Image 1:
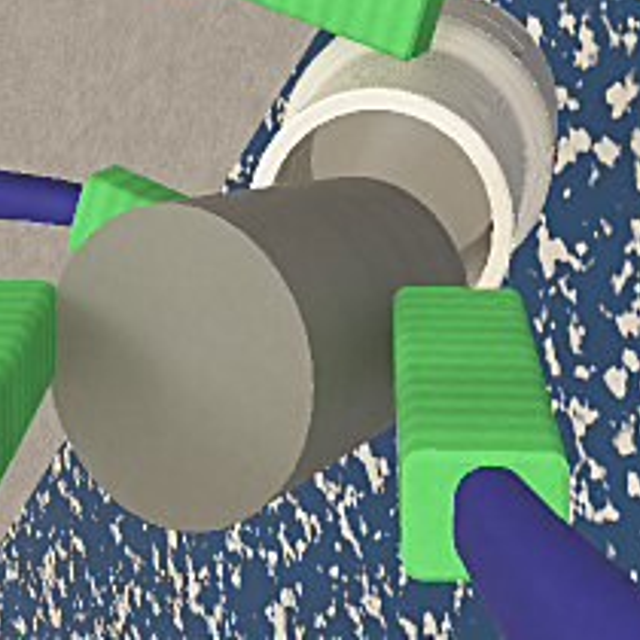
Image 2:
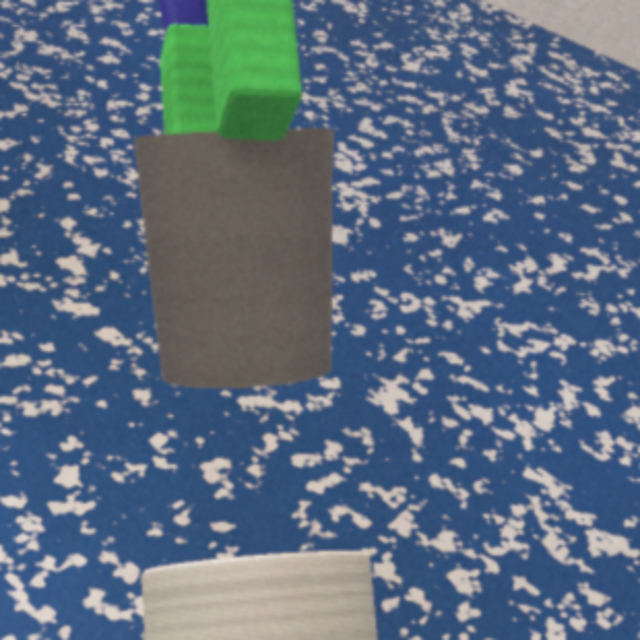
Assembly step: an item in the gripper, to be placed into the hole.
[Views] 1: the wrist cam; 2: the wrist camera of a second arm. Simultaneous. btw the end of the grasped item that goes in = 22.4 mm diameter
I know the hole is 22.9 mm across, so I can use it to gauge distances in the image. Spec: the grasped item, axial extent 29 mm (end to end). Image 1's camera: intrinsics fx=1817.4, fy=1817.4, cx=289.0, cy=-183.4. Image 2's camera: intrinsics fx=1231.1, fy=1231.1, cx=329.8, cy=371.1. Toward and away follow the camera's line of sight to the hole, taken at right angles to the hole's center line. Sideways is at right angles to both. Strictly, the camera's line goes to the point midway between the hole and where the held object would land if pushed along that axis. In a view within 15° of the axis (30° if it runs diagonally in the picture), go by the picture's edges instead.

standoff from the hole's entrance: 23.3 mm
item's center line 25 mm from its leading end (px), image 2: (235, 167)

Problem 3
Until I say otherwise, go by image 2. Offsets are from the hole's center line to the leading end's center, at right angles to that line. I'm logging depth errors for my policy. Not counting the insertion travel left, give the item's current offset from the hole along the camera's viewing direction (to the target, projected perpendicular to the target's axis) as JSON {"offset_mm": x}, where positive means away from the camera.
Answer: {"offset_mm": 1.5}

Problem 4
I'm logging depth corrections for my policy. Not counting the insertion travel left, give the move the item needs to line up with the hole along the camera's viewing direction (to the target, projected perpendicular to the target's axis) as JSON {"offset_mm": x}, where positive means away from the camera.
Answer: {"offset_mm": -1.5}
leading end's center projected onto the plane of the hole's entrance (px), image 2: (261, 563)

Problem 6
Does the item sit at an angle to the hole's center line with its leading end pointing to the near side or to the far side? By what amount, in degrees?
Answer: far side, 21 degrees

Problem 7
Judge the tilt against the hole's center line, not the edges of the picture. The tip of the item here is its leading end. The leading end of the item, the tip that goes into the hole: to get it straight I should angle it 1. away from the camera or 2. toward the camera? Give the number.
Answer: 2
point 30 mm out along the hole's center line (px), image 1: (336, 306)
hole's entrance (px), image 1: (378, 223)
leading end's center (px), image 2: (247, 372)
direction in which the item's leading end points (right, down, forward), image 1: [0.51, 0.05, 0.86]
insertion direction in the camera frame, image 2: [0.09, 0.98, -0.20]
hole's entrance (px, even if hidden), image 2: (256, 562)
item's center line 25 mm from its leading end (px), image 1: (204, 354)
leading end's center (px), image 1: (362, 296)
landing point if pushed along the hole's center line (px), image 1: (392, 232)
